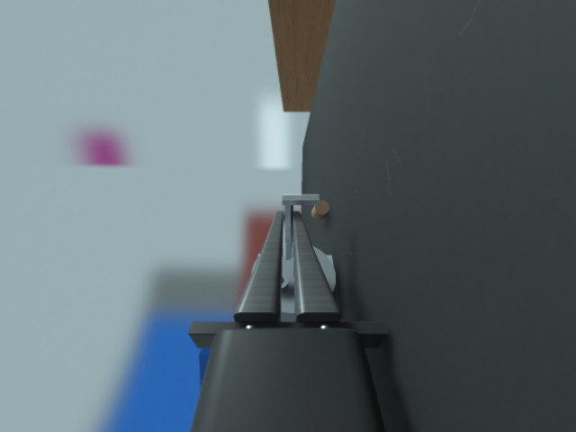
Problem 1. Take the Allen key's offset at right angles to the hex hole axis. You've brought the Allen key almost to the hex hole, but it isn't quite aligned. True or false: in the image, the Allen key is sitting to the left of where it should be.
False

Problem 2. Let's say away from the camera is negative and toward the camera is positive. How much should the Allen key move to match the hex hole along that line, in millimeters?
+24.3 mm

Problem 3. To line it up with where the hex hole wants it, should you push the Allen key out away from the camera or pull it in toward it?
Pull in

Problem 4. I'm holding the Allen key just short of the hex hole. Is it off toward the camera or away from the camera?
It's off away from the camera.
